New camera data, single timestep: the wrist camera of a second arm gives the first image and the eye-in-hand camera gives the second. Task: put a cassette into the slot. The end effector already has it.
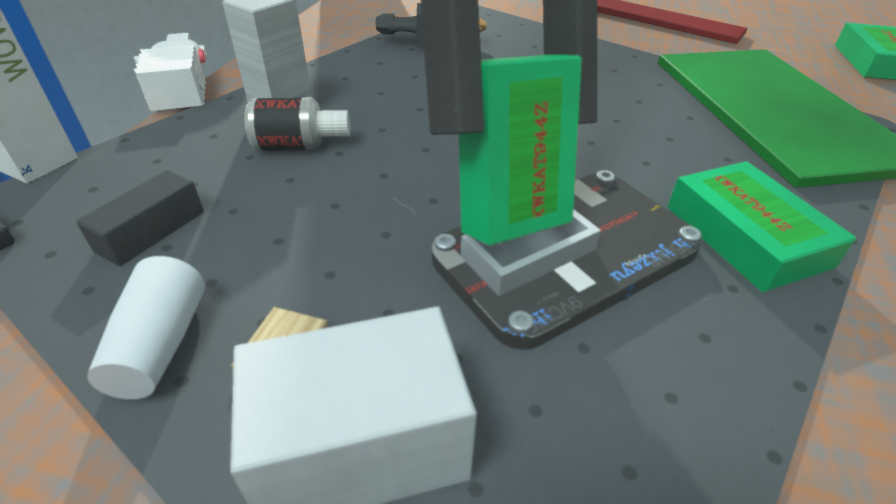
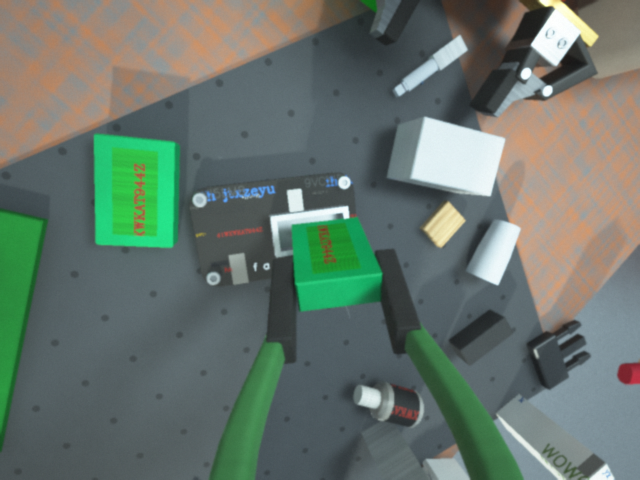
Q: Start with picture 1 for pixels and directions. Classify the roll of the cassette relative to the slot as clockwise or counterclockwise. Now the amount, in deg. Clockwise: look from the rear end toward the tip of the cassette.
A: Counterclockwise, 1 degree

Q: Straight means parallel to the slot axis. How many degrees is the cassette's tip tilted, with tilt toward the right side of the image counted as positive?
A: 7°

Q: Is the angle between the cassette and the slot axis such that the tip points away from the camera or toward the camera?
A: Toward

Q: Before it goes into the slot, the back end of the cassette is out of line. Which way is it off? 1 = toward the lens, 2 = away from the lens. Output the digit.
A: 2

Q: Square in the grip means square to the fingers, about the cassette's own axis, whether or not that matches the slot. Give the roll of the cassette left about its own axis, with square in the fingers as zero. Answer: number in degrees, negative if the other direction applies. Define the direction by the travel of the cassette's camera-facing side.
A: 0

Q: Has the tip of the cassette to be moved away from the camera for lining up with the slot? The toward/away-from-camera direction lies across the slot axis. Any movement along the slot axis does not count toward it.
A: Yes

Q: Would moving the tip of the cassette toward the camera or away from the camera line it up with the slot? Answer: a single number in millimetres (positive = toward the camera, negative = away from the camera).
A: -3.6

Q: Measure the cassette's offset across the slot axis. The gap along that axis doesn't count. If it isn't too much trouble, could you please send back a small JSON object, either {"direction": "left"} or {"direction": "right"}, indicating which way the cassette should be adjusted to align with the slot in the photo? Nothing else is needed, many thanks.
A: {"direction": "right"}
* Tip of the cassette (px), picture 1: (518, 228)
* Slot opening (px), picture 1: (531, 233)
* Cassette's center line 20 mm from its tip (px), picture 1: (518, 161)
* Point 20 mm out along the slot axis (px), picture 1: (540, 178)
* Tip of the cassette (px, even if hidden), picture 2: (325, 232)
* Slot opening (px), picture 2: (312, 231)
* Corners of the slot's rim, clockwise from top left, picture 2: (276, 221), (343, 212), (346, 241), (280, 251)
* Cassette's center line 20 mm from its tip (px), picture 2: (330, 254)
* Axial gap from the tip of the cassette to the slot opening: 4.1 mm
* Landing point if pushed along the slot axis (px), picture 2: (323, 230)
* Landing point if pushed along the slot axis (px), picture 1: (516, 238)
